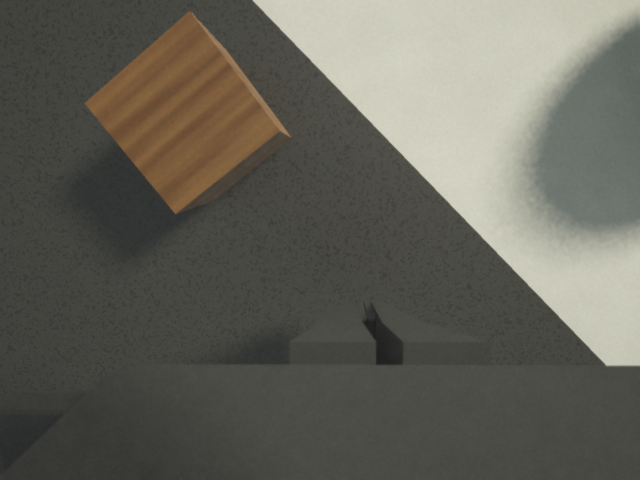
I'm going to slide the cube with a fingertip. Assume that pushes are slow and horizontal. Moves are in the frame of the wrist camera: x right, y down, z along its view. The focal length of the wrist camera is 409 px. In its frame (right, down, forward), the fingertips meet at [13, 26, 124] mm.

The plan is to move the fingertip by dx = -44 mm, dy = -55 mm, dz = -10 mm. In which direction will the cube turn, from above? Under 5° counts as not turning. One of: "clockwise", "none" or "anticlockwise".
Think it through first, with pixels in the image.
The push goes from [362, 326] to [207, 138].
In the image, it goes mostly up.
The center of mass is at [203, 123]. Projected to the push's height, it's at [191, 119].
The push's line passes through the center of mass.
Pushing up, through the center of mass, slides it with almost no turn.
Answer: none
